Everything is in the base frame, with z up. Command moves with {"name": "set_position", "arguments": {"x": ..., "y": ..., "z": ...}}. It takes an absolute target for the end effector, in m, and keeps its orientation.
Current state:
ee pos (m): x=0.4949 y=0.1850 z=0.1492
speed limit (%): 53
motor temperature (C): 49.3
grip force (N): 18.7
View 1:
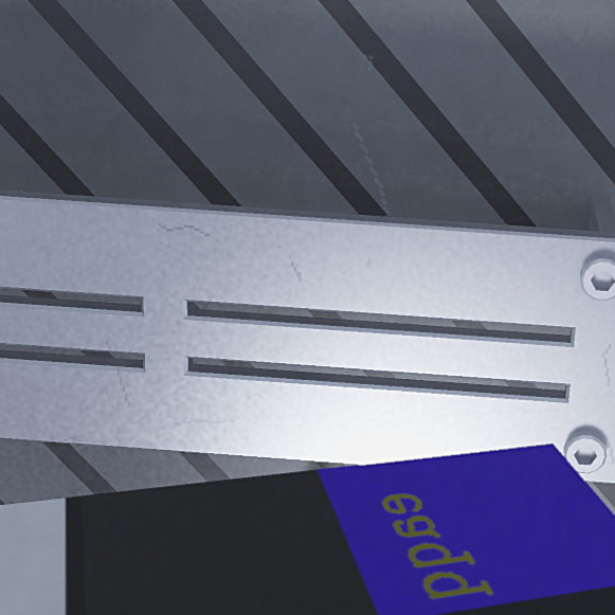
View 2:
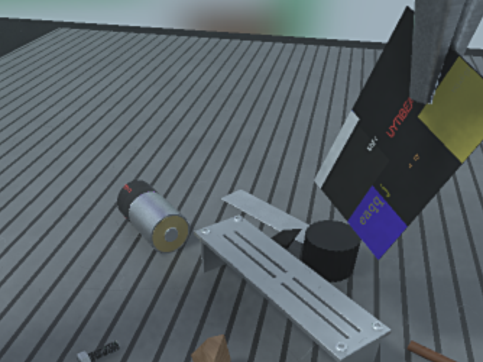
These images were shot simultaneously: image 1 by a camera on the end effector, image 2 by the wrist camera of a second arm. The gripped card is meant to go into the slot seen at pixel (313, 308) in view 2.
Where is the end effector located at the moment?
x=0.4949 y=0.1850 z=0.1492

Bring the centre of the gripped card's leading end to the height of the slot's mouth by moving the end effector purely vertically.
{"name": "set_position", "arguments": {"x": 0.4949, "y": 0.1850, "z": 0.0973}}
